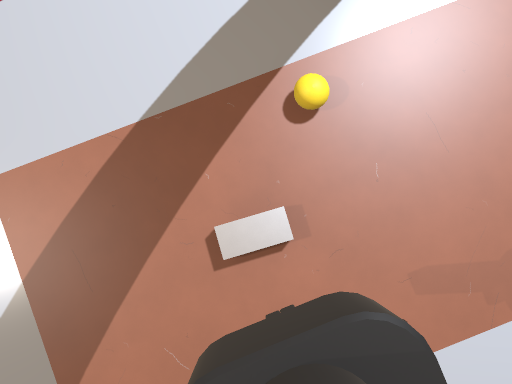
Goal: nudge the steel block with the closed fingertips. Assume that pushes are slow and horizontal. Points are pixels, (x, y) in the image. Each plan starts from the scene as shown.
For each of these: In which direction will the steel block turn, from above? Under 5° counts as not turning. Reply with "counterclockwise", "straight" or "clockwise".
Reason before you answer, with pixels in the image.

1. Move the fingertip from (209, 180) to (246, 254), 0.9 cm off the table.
Center of mass: (253, 232)
Looking along the push, its line passes 1.6 cm right of the center of mass.
Pushing on the right turns it counterclockwise.
Answer: counterclockwise

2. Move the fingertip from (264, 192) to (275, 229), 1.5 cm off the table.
Center of mass: (253, 232)
Looking along the push, its line passes 2.0 cm left of the center of mass.
Pushing on the left turns it clockwise.
Answer: clockwise
